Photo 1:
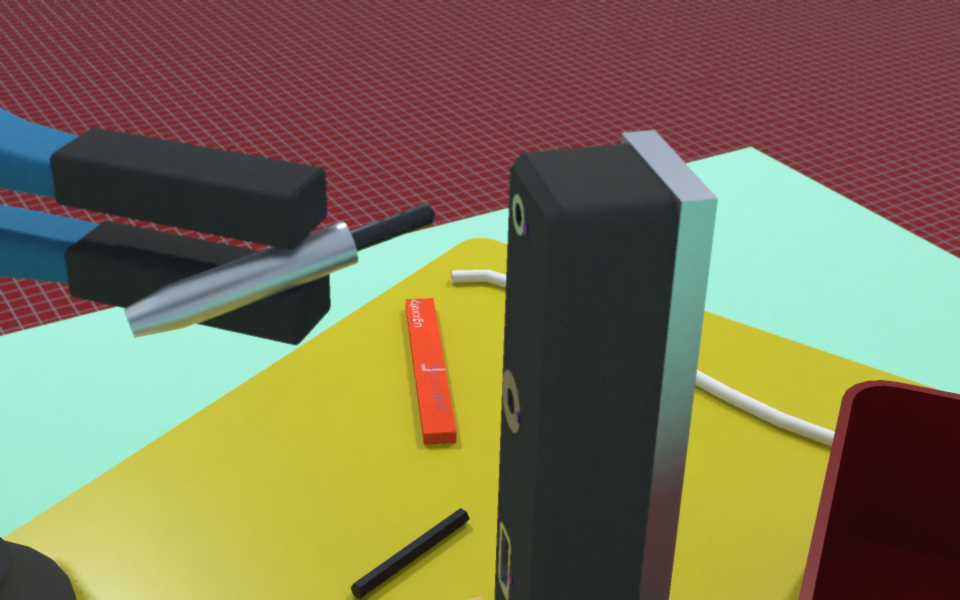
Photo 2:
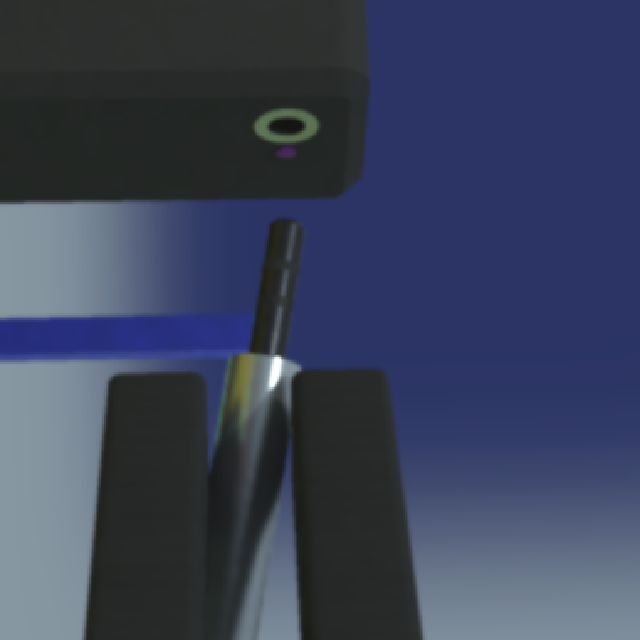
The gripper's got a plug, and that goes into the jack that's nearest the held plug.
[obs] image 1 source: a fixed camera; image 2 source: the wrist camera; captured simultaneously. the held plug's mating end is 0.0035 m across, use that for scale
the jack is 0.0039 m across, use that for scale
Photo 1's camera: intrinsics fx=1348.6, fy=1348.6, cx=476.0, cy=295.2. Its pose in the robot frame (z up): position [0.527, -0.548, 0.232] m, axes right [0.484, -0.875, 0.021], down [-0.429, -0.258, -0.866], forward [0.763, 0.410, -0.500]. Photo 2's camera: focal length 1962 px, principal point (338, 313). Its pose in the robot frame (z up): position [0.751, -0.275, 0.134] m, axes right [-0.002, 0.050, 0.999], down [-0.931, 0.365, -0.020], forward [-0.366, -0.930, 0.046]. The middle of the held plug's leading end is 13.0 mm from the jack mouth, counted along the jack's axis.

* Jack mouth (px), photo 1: (518, 214)
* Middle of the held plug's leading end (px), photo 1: (431, 212)
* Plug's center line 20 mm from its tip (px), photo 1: (313, 256)
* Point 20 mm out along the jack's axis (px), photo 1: (392, 227)
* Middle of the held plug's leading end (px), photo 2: (288, 222)
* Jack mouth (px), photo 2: (286, 126)
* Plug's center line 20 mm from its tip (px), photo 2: (254, 426)
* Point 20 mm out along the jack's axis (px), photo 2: (292, 307)
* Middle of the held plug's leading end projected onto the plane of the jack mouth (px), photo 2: (284, 105)
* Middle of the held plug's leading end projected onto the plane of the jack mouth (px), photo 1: (511, 204)
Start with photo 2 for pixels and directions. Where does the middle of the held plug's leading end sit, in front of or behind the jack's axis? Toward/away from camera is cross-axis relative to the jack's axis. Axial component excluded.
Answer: In front
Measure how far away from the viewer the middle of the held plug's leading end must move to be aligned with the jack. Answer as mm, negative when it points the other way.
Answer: 4.0
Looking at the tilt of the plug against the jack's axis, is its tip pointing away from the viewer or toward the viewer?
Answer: Toward
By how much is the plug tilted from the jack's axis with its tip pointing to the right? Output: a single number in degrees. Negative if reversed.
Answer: 11
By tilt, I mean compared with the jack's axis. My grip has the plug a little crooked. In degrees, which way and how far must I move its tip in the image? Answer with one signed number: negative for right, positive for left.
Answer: 11°
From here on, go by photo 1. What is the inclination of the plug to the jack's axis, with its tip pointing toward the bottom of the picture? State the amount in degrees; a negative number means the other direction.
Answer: -14
